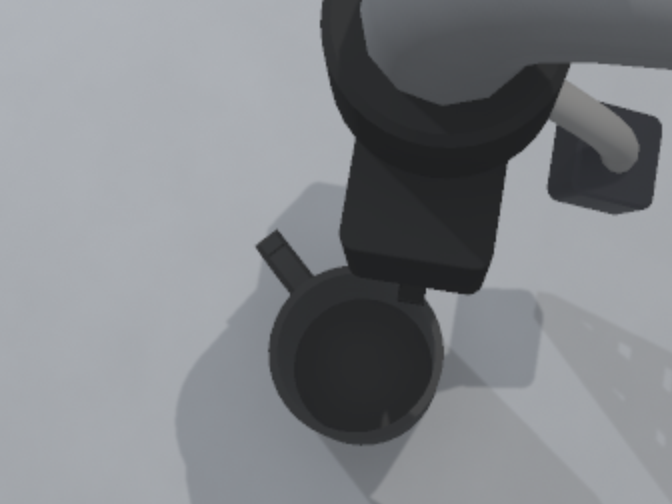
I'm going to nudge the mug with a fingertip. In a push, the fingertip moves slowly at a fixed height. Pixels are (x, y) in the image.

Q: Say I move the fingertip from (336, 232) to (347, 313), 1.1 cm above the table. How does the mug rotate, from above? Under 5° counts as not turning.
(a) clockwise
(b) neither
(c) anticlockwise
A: b
